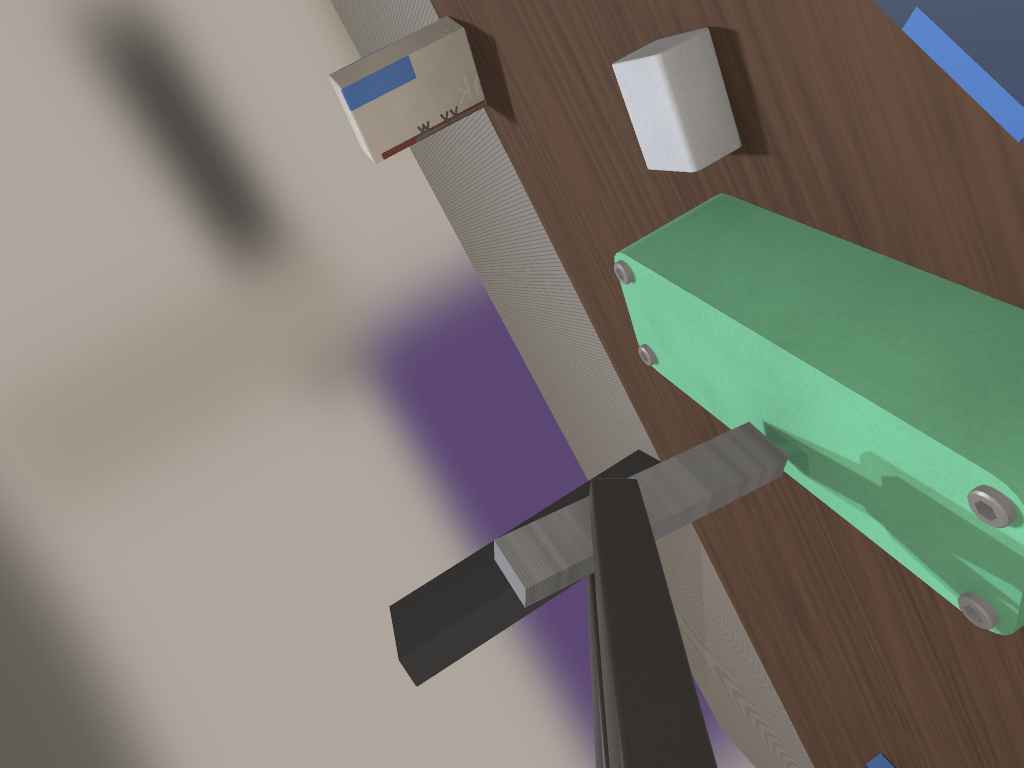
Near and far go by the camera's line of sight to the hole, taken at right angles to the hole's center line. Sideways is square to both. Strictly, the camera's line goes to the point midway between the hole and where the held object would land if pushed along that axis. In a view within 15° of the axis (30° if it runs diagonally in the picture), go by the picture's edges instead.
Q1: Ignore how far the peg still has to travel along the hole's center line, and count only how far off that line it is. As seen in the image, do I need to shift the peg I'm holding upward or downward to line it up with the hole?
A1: downward
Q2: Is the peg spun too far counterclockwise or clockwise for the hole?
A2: Clockwise
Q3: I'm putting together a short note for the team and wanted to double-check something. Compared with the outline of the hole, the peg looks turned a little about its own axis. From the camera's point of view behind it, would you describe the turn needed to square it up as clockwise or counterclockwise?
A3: Counterclockwise
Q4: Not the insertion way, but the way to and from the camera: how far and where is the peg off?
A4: 2.0 mm too far from the camera
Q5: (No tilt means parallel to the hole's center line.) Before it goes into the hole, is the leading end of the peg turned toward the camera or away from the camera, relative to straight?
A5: away
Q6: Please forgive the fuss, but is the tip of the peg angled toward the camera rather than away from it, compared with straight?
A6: No
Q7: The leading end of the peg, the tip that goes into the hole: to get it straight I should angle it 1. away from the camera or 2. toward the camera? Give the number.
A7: 2
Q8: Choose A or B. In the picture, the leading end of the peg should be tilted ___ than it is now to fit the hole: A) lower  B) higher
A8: B
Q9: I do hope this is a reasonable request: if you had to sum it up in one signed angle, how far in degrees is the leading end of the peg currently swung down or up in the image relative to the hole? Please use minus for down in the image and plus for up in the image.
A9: -5°
